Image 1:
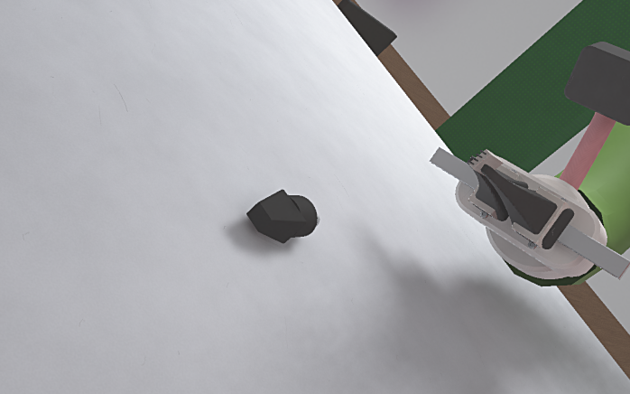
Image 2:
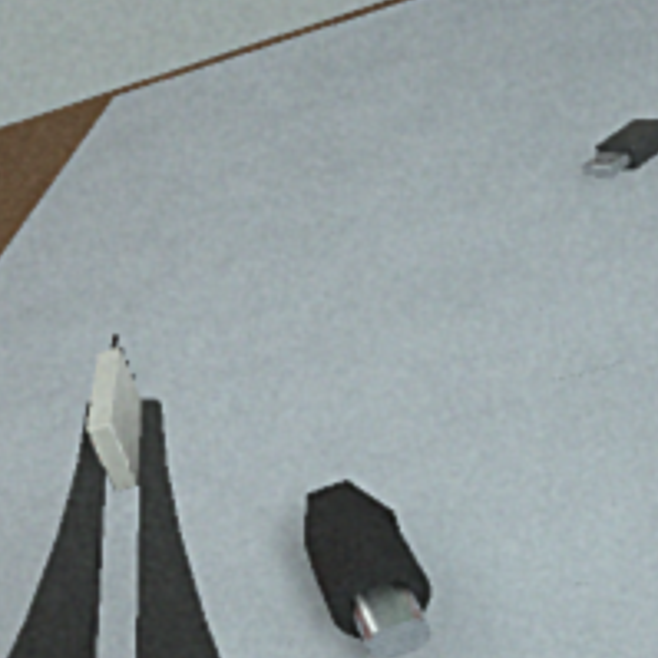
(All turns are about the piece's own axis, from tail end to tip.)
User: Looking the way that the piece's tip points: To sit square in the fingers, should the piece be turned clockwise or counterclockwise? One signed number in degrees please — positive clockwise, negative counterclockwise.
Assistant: +19
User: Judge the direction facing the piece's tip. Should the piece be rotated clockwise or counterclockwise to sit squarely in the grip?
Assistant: counterclockwise
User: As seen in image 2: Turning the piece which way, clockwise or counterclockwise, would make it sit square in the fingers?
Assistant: clockwise
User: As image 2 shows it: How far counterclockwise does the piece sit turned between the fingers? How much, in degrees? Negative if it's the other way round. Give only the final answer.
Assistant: +19
